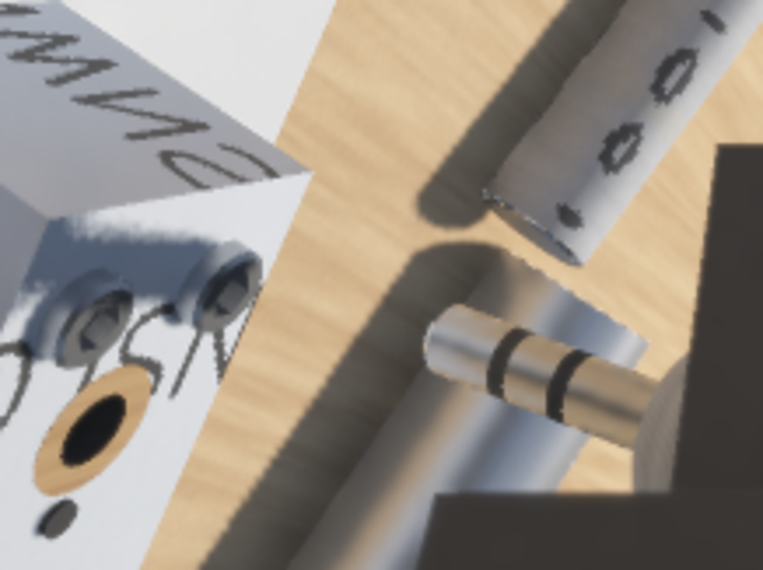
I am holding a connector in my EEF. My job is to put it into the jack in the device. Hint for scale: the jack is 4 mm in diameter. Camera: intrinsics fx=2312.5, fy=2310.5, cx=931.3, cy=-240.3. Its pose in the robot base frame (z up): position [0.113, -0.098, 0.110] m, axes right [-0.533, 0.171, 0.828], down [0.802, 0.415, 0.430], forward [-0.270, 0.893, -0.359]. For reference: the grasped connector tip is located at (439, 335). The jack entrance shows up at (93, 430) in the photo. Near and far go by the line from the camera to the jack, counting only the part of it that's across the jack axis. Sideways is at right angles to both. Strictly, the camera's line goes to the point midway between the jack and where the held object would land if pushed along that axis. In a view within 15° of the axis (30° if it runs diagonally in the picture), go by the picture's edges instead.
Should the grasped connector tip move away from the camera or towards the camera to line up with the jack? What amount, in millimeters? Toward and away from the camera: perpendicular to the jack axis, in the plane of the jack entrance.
5.4 mm towards
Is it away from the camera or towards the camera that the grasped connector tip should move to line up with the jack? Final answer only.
towards
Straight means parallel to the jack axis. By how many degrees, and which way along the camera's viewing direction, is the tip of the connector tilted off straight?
8° away from the camera
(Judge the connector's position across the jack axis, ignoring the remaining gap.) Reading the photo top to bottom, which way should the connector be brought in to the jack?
Toward the bottom
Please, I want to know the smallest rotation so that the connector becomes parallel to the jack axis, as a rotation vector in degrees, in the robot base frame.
[-7, 11, 0]
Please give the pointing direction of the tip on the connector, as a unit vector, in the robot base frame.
[0.20, 0.12, -0.97]
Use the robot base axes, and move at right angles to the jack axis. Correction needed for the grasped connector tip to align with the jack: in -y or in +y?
-y
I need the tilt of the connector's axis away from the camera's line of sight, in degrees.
59
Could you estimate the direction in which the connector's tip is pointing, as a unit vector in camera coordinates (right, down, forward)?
[-0.89, -0.21, 0.40]
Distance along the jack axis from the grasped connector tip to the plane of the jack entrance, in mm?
9.2 mm
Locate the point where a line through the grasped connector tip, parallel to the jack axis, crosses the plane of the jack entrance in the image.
(306, 243)
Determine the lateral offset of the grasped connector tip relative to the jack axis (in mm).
13.9
